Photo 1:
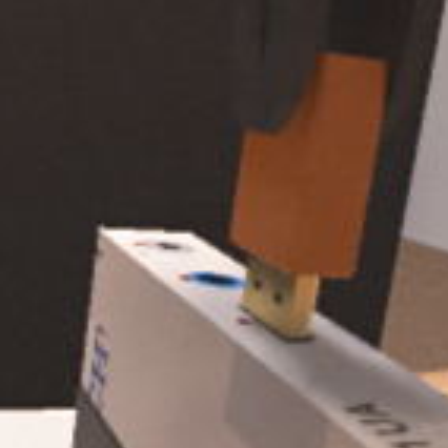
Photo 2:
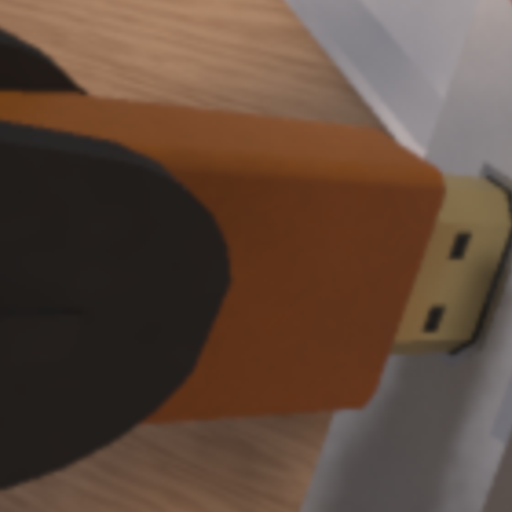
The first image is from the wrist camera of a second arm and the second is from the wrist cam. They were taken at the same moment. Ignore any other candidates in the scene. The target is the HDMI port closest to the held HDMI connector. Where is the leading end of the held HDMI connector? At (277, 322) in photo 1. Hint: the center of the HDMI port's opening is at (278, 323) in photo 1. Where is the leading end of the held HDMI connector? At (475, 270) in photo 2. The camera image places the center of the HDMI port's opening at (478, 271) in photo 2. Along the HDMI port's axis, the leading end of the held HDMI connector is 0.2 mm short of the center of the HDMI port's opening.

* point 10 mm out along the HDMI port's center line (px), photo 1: (289, 252)
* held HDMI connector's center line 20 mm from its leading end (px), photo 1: (301, 177)
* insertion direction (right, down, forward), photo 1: [-0.13, 0.97, 0.21]
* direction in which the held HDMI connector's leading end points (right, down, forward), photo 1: [-0.13, 0.97, 0.21]
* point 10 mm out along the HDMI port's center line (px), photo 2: (363, 269)
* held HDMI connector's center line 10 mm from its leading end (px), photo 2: (360, 268)
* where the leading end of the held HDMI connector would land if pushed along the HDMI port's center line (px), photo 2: (476, 270)
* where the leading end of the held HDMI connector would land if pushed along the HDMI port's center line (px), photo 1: (277, 323)

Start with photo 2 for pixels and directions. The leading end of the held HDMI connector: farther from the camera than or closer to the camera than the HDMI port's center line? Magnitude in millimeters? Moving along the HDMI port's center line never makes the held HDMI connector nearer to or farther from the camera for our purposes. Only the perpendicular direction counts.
0 mm
